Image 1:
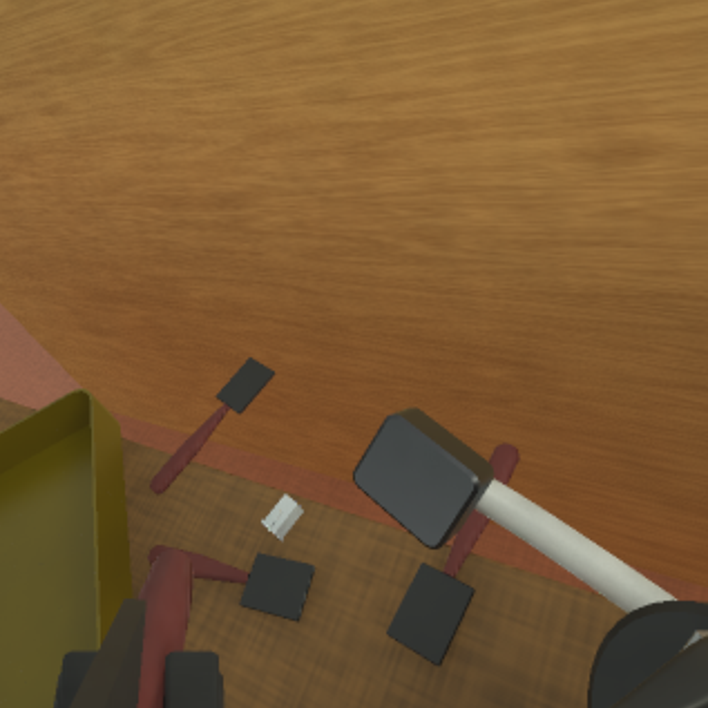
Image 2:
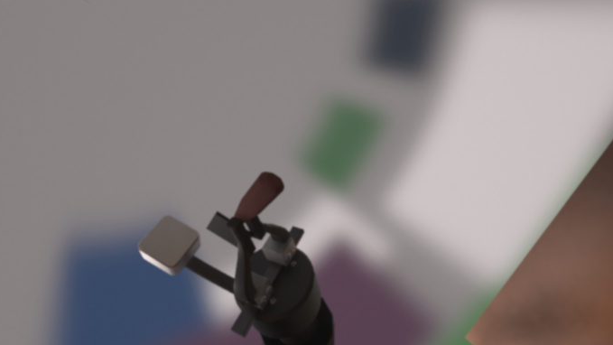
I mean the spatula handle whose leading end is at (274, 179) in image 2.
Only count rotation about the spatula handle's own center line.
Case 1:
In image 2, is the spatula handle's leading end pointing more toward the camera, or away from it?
toward
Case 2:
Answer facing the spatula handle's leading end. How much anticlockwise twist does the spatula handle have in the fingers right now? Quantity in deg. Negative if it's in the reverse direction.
4
